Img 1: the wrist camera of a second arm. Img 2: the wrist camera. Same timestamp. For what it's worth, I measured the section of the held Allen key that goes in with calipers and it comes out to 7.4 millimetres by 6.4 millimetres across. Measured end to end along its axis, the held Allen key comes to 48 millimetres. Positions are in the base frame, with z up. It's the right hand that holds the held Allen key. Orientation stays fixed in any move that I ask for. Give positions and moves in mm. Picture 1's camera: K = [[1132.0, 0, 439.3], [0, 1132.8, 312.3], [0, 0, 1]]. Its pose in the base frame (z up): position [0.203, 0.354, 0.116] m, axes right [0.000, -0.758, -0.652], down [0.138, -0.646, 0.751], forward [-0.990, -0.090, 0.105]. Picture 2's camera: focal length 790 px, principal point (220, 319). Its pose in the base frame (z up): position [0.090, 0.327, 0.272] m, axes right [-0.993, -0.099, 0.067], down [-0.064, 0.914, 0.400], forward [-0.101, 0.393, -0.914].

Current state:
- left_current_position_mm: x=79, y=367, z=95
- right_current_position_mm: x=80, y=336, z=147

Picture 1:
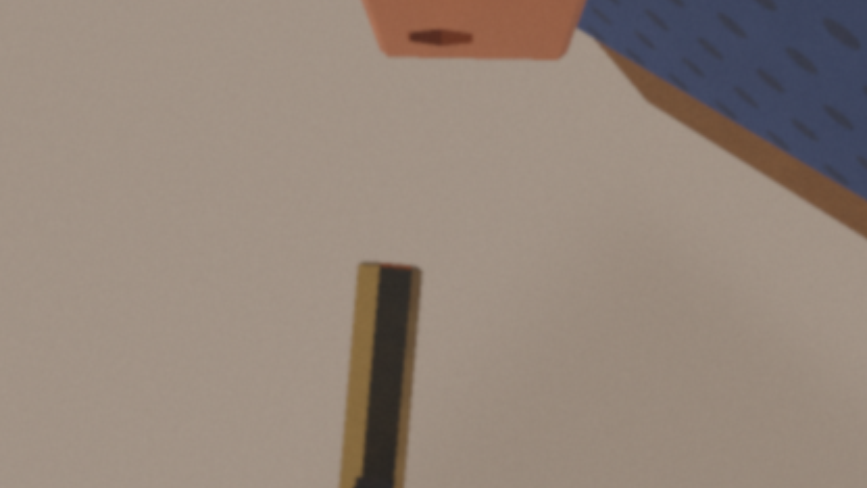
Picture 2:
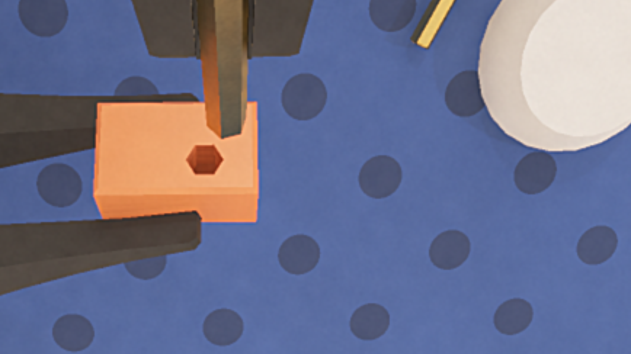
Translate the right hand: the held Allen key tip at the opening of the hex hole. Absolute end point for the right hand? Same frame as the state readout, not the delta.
x=82, y=348, z=125
